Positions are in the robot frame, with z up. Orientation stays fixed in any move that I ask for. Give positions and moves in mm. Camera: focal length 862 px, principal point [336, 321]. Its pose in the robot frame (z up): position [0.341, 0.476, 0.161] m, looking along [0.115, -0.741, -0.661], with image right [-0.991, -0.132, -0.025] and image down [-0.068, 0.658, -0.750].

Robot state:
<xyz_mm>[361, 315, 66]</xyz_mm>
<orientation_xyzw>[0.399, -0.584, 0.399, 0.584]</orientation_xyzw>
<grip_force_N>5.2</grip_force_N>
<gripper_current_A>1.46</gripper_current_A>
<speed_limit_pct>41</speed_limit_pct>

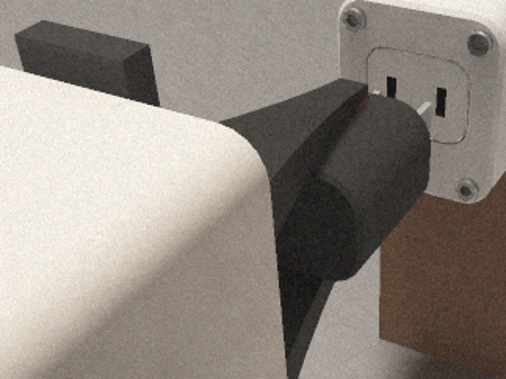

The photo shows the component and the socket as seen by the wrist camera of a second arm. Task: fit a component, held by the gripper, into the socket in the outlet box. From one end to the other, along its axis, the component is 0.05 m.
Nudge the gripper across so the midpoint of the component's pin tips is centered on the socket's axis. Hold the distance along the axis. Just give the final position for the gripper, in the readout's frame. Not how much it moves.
[361, 315, 66]
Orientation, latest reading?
[0.399, -0.584, 0.399, 0.584]
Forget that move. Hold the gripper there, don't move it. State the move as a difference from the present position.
[0, 0, 0]
